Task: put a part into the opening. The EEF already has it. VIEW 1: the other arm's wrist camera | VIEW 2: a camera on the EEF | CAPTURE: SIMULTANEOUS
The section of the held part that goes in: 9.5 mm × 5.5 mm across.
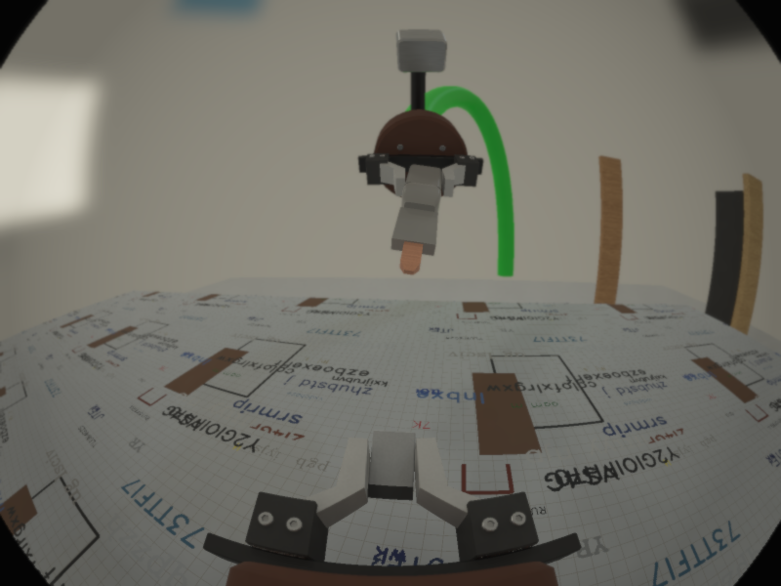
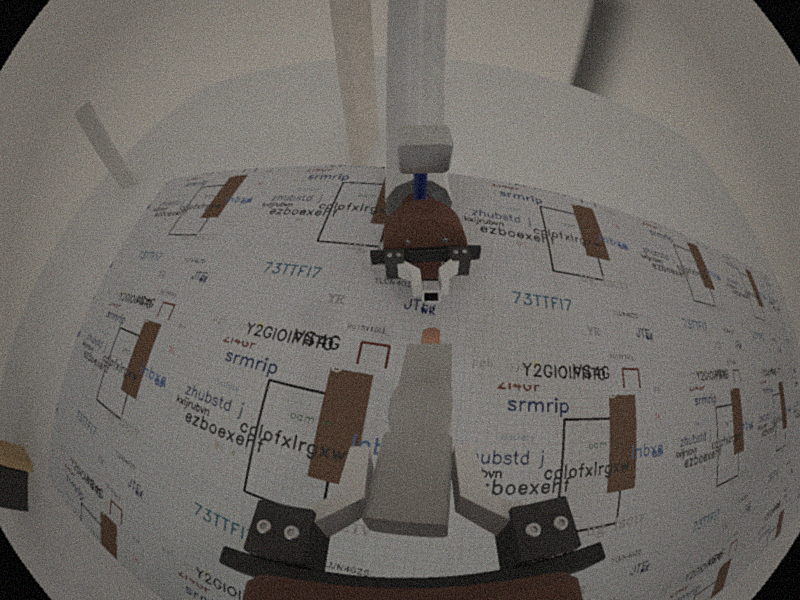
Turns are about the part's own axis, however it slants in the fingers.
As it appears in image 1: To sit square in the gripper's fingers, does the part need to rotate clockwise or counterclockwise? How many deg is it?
4 degrees counterclockwise
